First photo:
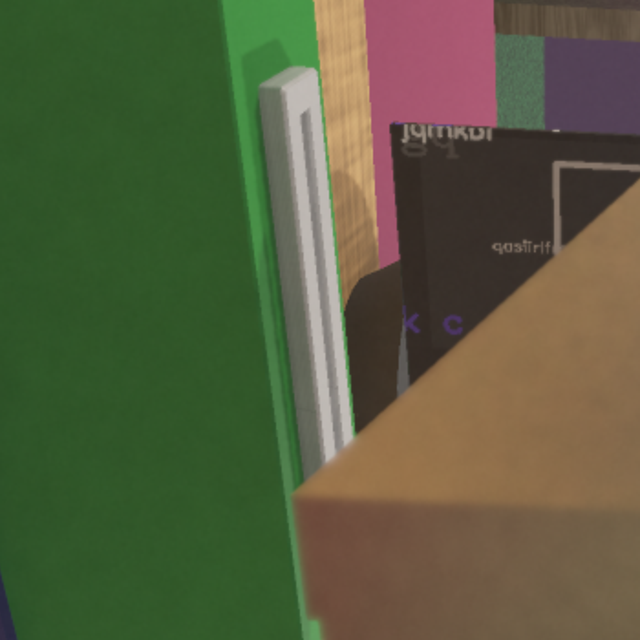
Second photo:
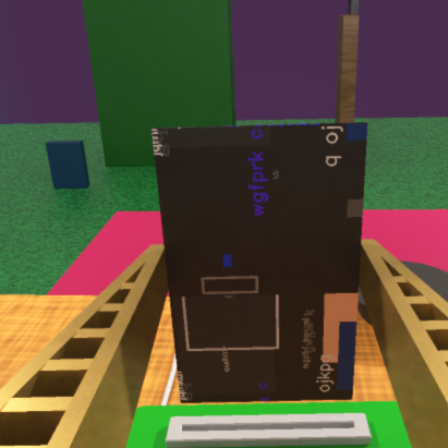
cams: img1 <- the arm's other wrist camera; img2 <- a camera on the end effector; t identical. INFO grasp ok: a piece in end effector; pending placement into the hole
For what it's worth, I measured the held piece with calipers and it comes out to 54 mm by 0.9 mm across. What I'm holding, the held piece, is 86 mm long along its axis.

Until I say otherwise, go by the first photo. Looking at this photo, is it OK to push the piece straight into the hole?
Yes. It's lined up and straight, so slide it straight in.
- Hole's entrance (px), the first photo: [326, 323]
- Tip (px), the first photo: [405, 325]
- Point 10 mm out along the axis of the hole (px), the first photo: [403, 326]
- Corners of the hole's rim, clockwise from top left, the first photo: [301, 116], [308, 110], [348, 498], [342, 508]
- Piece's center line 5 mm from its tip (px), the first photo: [443, 327]
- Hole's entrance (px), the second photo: [267, 426]
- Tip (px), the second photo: [266, 401]
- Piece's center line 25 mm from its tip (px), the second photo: [264, 333]
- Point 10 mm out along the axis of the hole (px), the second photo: [267, 401]
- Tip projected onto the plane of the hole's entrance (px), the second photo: [266, 426]
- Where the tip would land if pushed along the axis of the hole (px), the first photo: [325, 321]
